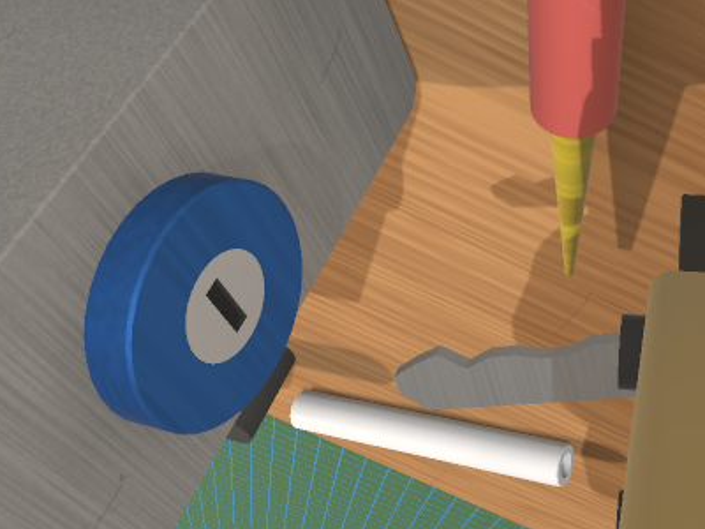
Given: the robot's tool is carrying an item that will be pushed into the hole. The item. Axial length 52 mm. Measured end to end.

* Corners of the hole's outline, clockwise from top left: (216, 277), (247, 316), (236, 333), (205, 295)
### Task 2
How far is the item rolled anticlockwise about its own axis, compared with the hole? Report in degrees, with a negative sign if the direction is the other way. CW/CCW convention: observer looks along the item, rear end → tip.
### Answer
-22
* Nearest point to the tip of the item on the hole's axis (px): (393, 342)
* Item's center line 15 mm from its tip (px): (521, 371)
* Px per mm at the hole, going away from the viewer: 5.1
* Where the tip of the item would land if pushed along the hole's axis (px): (236, 342)
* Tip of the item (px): (399, 380)
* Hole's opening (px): (226, 305)
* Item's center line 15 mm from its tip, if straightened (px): (516, 407)
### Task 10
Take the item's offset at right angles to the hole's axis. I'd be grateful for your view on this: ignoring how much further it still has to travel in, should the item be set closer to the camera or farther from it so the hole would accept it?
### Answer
closer
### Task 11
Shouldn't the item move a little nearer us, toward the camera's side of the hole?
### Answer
Yes
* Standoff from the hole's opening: 22.9 mm
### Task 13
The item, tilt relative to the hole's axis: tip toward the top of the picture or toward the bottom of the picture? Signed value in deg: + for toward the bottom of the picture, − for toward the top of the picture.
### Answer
+15
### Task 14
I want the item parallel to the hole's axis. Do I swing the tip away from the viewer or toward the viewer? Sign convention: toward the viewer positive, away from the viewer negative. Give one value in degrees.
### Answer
-2
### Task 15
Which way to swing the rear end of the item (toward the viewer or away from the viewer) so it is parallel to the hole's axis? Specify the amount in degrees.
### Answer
Toward, 2 deg
